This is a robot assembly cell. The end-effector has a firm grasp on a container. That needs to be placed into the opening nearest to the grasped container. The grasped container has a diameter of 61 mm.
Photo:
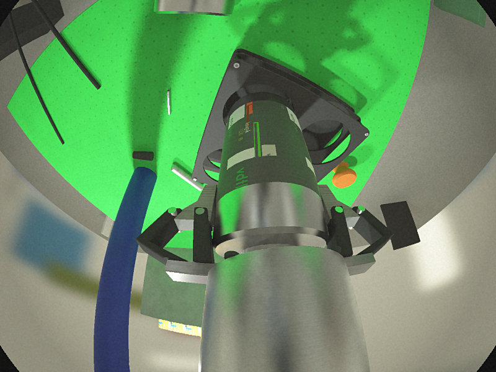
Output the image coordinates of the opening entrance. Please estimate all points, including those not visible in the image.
[258, 117]
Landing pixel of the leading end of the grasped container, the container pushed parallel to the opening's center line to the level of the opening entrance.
[261, 116]
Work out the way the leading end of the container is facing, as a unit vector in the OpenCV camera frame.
[0.00, -0.81, 0.58]
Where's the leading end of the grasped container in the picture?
[261, 121]
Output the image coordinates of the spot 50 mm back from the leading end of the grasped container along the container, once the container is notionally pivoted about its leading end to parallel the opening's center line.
[265, 162]
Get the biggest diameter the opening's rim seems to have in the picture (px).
72 px
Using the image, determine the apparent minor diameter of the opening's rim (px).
59 px
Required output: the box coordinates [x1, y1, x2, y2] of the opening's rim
[222, 84, 294, 143]
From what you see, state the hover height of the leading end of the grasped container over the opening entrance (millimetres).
8 mm
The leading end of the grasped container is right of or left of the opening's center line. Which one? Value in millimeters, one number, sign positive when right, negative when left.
+2
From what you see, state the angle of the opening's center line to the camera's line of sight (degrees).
33 deg
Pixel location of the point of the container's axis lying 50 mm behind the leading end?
[265, 162]
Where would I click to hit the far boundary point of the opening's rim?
[261, 143]
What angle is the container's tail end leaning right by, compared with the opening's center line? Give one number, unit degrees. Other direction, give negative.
0
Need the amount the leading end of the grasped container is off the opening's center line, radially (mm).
2 mm
